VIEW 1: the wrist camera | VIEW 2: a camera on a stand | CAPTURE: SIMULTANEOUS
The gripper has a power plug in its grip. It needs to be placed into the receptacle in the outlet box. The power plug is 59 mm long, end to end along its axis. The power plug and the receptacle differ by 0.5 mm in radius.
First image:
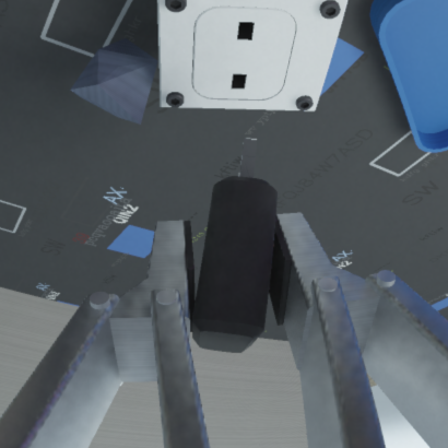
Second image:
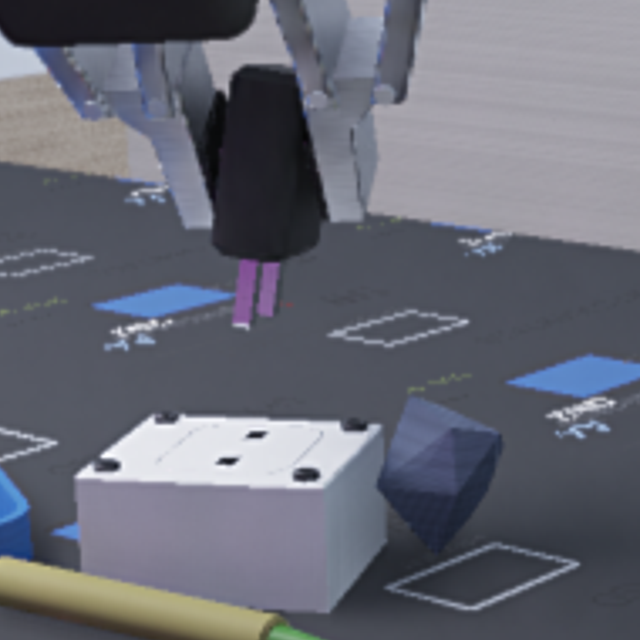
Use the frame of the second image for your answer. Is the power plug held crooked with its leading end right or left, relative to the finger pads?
left

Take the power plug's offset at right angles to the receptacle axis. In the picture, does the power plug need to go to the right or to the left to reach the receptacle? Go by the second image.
It needs to go to the left.

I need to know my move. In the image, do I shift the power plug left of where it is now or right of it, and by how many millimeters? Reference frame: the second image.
Left of it, 4.8 mm

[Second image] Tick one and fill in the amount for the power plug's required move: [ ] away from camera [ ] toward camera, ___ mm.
Toward camera, 22.1 mm

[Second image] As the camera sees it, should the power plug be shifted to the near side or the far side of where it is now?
the near side

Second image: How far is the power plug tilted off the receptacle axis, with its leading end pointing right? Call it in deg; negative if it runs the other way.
-10.0

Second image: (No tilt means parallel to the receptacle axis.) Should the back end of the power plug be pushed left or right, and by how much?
Left, 10.0°

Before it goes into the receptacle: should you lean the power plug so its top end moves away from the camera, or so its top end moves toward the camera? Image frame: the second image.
toward

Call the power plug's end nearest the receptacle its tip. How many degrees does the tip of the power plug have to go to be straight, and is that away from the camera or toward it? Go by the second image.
4.6°, away from the camera

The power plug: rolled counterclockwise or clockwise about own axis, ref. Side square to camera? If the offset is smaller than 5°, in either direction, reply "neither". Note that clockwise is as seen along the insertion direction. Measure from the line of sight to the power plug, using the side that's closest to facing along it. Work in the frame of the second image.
clockwise

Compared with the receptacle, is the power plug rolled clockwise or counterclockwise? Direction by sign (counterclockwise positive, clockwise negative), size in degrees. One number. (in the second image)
+2.4
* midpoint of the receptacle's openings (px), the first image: (242, 57)
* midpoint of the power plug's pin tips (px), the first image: (246, 160)
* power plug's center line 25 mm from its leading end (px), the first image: (238, 231)
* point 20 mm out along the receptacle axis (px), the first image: (247, 101)
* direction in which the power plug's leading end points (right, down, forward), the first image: [0.19, -0.83, 0.52]
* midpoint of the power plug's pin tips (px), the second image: (255, 320)
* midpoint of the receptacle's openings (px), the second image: (241, 448)
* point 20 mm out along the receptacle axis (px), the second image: (237, 364)
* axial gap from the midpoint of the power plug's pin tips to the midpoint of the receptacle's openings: 25.1 mm
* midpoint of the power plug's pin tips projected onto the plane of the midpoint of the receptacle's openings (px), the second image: (260, 422)
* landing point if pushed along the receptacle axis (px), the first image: (241, 104)

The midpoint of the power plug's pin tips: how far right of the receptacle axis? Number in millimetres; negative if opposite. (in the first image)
-2.0

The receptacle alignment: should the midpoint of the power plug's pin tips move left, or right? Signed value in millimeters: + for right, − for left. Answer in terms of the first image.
+2.0

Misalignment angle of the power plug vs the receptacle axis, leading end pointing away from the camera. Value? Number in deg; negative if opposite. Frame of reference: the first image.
-5.8
